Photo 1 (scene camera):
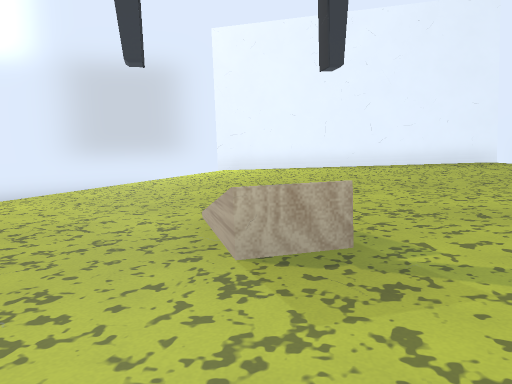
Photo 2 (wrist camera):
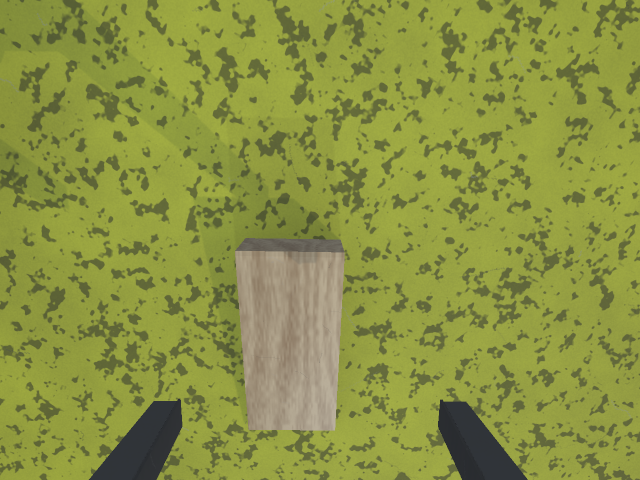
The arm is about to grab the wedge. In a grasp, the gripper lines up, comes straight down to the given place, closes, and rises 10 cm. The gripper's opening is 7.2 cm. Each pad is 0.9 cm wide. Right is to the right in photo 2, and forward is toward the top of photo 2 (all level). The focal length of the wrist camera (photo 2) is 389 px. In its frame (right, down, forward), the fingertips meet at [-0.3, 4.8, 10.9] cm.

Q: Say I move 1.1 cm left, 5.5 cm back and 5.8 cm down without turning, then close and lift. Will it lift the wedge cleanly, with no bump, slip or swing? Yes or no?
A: No
